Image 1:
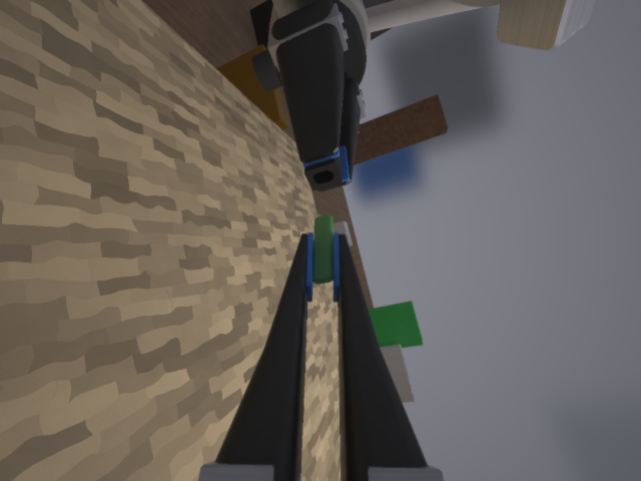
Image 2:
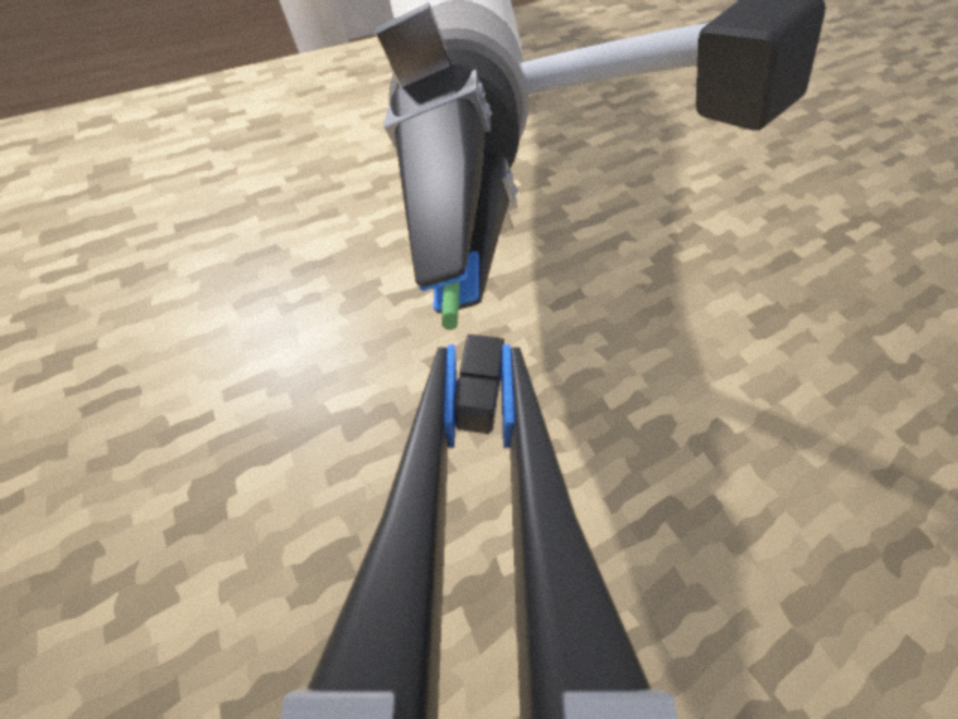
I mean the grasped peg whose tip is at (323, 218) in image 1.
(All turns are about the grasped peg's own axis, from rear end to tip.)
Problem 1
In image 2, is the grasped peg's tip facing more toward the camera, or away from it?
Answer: Toward
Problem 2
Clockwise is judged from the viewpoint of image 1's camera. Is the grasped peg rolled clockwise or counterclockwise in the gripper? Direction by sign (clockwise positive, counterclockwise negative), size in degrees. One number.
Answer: -27
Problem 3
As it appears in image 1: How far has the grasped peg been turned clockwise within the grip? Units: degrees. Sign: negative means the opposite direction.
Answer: -27
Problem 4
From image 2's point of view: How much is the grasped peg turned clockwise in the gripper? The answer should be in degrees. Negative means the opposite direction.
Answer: 27
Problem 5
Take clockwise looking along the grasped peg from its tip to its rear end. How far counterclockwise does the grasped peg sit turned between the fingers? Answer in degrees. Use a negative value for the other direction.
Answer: -27
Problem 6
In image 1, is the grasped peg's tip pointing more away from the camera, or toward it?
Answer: Away
